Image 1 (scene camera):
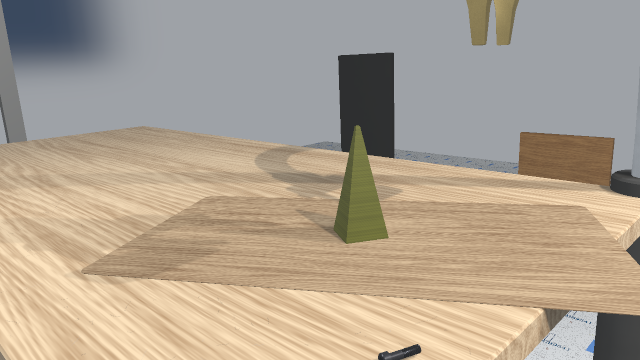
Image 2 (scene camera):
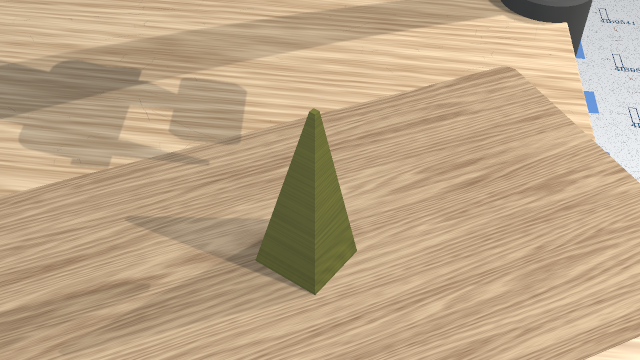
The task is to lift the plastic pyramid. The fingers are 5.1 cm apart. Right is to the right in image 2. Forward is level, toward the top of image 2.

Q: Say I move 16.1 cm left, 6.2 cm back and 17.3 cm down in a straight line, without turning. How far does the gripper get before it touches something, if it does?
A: About 15.3 cm
